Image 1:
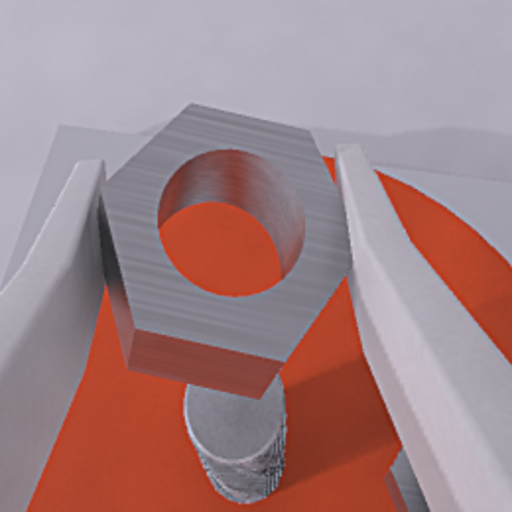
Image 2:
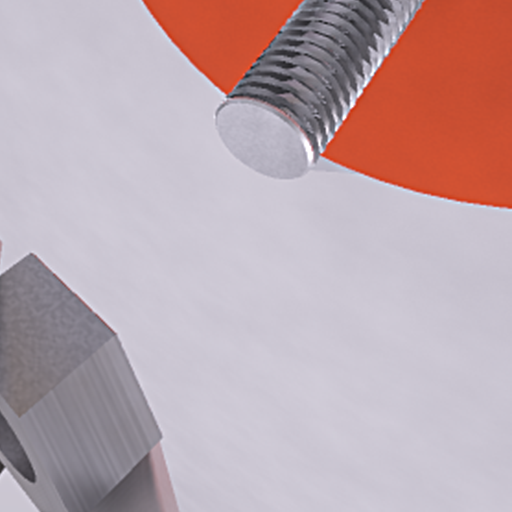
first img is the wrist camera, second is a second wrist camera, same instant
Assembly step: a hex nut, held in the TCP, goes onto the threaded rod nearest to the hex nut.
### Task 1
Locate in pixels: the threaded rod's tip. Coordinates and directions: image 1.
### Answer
(234, 401)

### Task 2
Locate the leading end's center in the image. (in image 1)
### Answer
(214, 267)

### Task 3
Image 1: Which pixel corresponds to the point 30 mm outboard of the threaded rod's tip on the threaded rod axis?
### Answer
(225, 360)

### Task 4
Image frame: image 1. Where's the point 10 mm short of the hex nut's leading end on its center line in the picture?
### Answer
(224, 239)

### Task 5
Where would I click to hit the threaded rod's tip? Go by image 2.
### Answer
(260, 141)

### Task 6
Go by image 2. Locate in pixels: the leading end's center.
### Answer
(78, 348)

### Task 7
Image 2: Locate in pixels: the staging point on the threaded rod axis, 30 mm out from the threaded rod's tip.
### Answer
(168, 266)

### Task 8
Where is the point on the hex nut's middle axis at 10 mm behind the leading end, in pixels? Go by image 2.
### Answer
(29, 390)

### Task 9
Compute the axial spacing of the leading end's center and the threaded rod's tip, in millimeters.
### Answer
47.4

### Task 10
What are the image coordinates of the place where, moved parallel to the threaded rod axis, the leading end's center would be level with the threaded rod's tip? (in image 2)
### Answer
(230, 149)

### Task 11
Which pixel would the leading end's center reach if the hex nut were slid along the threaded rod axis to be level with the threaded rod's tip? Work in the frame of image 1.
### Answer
(230, 351)

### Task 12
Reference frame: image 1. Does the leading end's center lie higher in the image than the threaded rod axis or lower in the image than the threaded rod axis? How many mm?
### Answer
8.5 mm higher

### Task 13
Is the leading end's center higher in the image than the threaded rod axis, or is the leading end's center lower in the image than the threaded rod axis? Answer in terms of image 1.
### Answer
Higher

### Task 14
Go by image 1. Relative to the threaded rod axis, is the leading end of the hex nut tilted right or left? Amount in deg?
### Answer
12° left

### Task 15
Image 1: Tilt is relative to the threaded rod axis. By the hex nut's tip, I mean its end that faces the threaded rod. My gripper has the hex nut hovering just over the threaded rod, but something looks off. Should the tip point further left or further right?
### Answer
Further right.

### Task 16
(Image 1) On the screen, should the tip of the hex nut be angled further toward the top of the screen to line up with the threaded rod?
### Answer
Yes

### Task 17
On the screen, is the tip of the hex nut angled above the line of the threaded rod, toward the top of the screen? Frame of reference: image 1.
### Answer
No

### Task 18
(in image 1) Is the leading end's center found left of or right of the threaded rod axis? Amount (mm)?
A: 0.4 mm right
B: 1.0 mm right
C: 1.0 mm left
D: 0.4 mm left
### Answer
C

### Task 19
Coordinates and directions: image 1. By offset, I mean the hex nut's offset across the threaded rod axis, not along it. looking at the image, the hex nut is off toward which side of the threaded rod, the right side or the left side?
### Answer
the left side

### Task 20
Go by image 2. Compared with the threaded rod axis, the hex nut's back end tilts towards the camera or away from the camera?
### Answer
Towards
